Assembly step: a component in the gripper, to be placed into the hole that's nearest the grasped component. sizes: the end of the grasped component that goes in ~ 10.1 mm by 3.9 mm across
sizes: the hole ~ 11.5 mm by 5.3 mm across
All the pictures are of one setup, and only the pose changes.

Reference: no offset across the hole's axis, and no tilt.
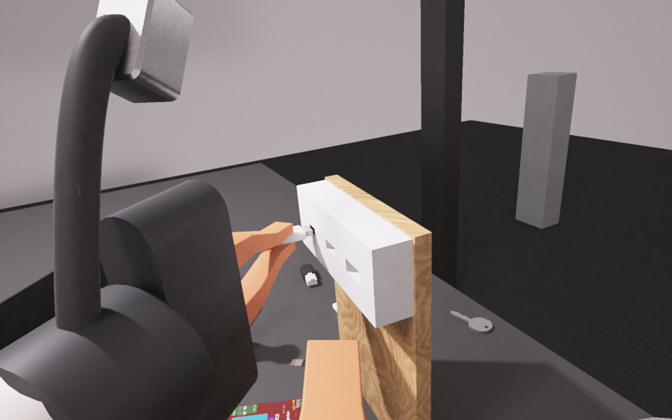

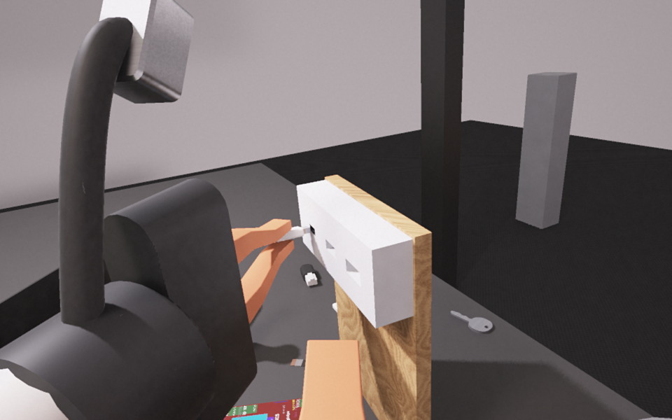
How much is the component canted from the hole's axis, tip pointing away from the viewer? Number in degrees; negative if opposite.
-0.7
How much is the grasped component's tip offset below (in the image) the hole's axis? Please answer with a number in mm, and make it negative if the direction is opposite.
-1
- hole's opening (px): (312, 229)
